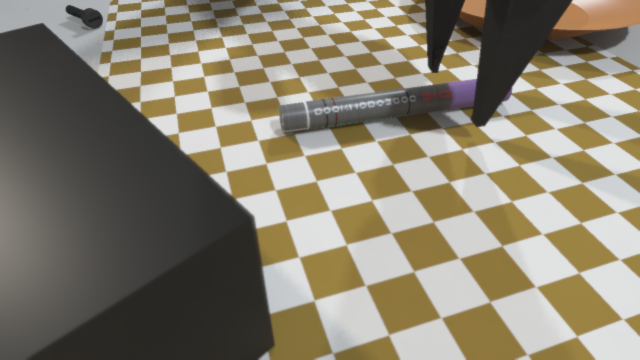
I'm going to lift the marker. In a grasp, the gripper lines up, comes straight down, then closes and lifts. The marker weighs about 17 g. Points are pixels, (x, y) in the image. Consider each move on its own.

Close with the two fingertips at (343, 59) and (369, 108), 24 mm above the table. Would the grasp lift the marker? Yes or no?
No

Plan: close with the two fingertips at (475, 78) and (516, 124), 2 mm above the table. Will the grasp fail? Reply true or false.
false

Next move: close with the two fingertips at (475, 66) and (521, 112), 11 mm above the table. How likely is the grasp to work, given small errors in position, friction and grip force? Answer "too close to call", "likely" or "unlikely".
too close to call

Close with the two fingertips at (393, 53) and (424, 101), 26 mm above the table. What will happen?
The fingers miss it, and close on air.
